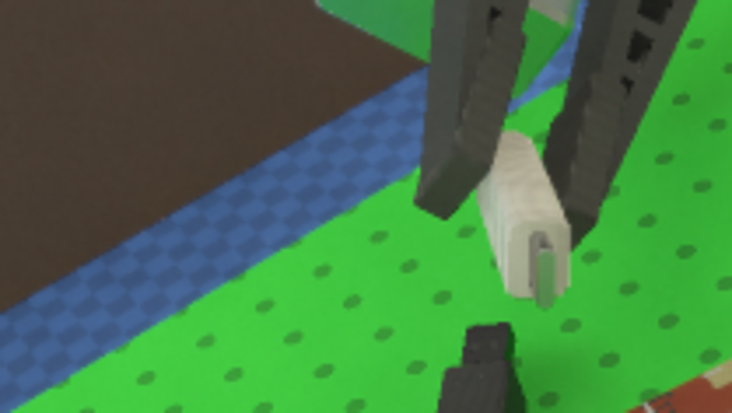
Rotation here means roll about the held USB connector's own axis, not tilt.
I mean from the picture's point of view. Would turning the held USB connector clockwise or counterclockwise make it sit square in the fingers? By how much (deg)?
Clockwise, 29°

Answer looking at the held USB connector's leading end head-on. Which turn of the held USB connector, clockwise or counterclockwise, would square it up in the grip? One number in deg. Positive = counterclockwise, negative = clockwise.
-29

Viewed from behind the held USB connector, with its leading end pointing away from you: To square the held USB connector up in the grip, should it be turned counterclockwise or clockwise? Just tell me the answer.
Counterclockwise

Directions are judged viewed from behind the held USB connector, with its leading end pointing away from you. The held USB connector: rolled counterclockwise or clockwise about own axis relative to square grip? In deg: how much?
Clockwise, 29°

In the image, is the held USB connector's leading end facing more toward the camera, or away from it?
Toward
